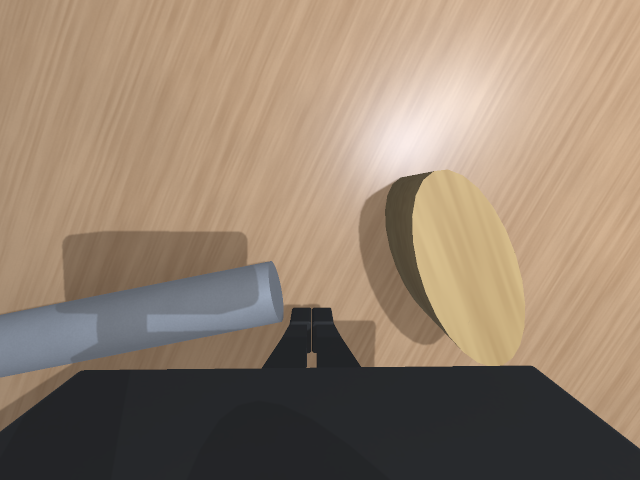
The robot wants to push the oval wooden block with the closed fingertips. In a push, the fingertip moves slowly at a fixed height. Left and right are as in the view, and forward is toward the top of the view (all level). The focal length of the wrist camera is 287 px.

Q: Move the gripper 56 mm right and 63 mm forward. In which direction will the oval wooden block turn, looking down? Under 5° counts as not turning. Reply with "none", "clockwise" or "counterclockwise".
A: clockwise

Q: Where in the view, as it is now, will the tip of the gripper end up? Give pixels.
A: (439, 184)

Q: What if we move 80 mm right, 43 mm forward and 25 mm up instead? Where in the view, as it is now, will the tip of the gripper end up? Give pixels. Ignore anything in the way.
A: (526, 238)
